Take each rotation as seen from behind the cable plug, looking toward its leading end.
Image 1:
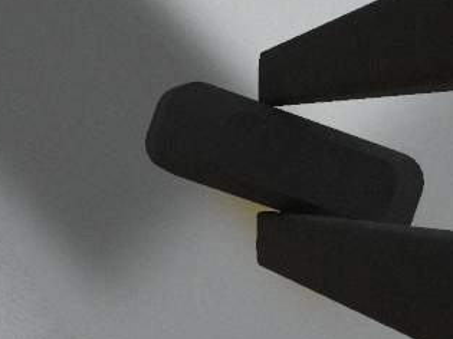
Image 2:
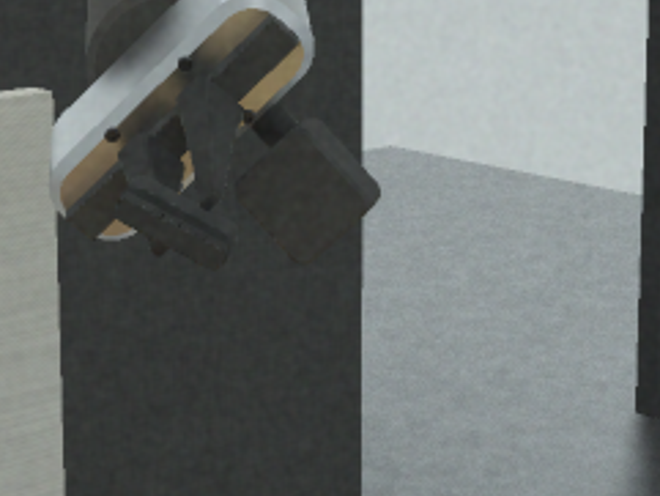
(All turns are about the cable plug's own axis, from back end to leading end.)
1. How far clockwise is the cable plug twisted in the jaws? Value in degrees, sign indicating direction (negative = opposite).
18

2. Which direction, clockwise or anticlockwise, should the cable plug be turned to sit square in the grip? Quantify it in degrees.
anticlockwise, 18°

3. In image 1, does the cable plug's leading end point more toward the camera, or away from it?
away
